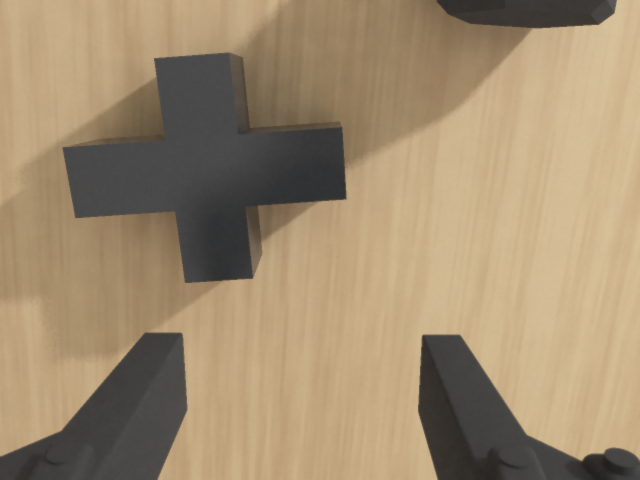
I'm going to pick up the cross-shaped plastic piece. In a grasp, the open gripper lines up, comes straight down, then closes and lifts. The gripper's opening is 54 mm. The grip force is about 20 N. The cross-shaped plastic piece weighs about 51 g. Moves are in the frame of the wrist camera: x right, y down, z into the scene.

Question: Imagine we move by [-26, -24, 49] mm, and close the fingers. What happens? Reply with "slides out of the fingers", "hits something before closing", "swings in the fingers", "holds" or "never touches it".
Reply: holds

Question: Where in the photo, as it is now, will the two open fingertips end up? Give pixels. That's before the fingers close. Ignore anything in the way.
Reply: [139, 259] and [311, 260]

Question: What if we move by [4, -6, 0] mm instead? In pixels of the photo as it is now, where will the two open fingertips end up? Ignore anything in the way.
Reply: [202, 348] and [436, 350]

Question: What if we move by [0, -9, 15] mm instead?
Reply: [198, 325] and [409, 327]

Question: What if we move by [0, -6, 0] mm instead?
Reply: [185, 348] and [419, 350]

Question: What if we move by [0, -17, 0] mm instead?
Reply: [185, 300] and [419, 301]
